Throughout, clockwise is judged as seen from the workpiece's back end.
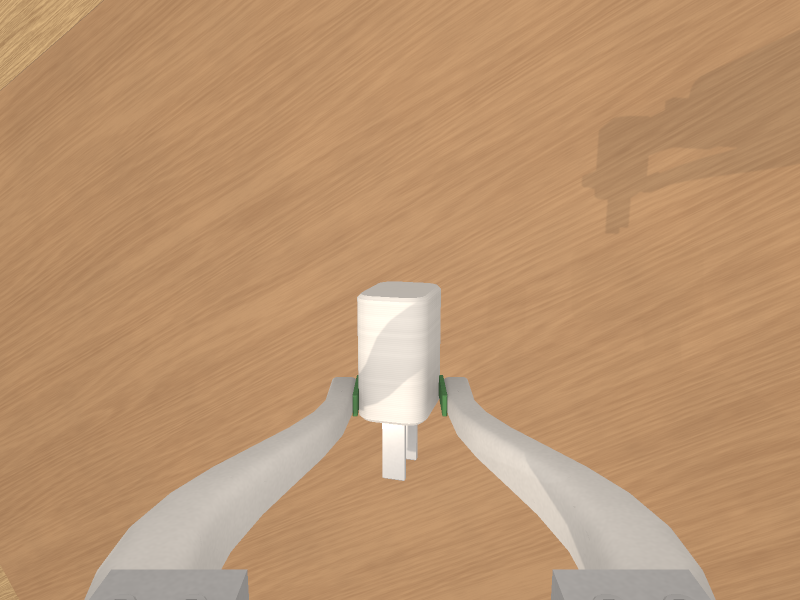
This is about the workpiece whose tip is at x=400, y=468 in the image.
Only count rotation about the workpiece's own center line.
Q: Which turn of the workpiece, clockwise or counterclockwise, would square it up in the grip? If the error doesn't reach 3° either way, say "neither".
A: counterclockwise

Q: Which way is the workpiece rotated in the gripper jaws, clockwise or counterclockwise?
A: clockwise
